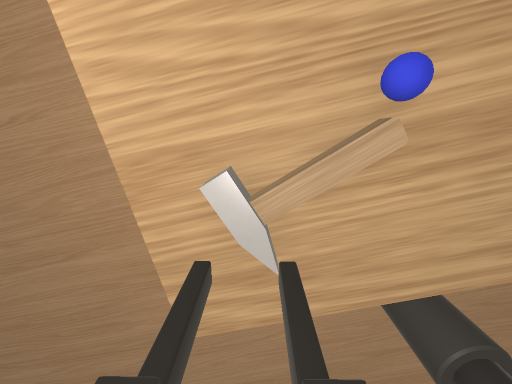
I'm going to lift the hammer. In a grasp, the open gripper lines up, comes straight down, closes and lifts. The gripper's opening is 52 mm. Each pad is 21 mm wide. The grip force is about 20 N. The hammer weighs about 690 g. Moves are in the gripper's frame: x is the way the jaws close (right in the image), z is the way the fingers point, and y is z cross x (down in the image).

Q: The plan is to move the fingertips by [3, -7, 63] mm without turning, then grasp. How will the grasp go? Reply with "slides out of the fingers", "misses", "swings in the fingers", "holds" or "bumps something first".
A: holds
